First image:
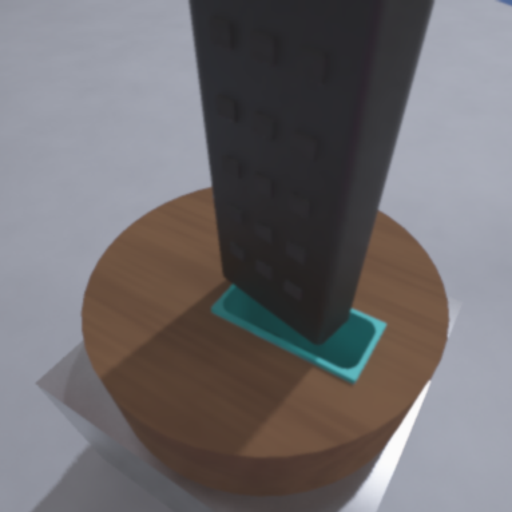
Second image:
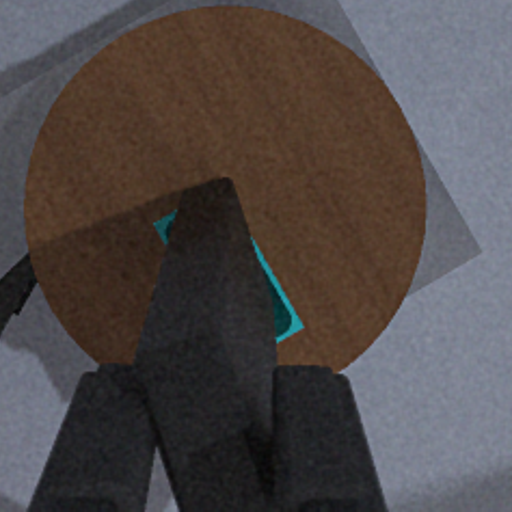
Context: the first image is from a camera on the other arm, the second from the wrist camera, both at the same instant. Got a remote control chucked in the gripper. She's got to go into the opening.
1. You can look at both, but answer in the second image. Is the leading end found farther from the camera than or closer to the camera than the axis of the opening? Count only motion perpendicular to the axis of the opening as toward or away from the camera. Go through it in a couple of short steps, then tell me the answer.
The second image: leading end at [227, 249], opening at [228, 276]
The first image: leading end at [282, 297], opening at [297, 315]
Let g be the gap along the axis, d the offset away from the second image's camera, and s the offset to the right in the second image
s ≈ -0.6 mm
In the second image it looks -7.0 mm out along the axis: 0.27 g + 0.96 d = -7.0
In the first image it looks 4.8 mm out along the axis: 0.63 g - 0.64 d + 0.43 s = 4.8
Solving: g = 0.5 mm, d = -7.4 mm
Answer: closer
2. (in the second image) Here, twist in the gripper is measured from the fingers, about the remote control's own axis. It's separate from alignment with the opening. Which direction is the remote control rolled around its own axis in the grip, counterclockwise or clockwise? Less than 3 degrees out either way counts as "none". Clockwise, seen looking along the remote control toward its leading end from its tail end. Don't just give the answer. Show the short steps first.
Across its leading end, its midline runs from [206, 255] to [247, 242]
Square in the fingers, that would run from [205, 248] to [248, 249]
So it's rolled about 19° counterclockwise
Answer: counterclockwise
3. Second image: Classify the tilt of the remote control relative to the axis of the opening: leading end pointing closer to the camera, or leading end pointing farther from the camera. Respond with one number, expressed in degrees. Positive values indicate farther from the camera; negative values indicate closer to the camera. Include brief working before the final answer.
If it were straight, the remote control would be seen about 14° from end-on
It's seen about 16° from end-on
Its tail end leans 16 - 14 = 2° farther from the camera, so its leading end points closer to the camera
Answer: -2
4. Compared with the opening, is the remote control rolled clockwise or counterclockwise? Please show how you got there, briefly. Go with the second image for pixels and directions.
Across its leading end, its midline runs from [206, 255] to [247, 242]
Matched to the opening, that would run from [208, 259] to [246, 238]
So it's rolled about 12° clockwise
Answer: clockwise
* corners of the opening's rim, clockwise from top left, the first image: [252, 268], [380, 324], [352, 374], [216, 306]
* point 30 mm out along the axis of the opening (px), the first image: [305, 230]
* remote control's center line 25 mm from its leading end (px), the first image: [286, 230]
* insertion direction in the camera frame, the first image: [0.01, 0.63, 0.78]
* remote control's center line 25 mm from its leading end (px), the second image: [225, 277]
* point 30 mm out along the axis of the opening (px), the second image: [228, 312]
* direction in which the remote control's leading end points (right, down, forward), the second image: [-0.01, -0.03, 1.00]
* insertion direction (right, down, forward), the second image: [-0.03, -0.01, 1.00]
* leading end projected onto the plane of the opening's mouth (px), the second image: [227, 248]
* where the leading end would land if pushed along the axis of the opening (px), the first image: [282, 298]
